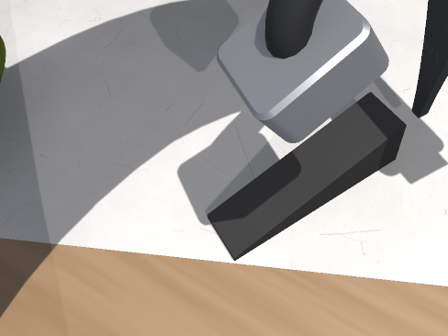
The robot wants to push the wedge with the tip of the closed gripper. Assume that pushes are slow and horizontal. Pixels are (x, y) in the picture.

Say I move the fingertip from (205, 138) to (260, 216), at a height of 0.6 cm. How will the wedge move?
It slides, and turns counterclockwise by about 20° (seen from above).
